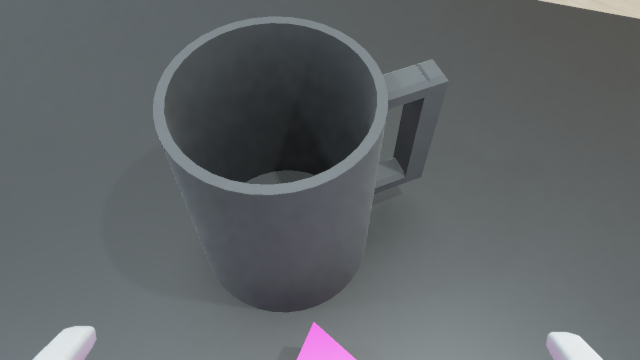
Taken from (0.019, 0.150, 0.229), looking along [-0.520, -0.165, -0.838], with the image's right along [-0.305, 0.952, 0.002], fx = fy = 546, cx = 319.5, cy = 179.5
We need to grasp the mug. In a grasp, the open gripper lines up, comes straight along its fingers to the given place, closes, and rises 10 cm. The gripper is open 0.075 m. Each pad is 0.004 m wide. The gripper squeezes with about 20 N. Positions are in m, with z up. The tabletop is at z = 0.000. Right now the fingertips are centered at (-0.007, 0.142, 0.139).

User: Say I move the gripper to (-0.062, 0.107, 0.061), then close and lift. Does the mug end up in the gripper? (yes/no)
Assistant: no
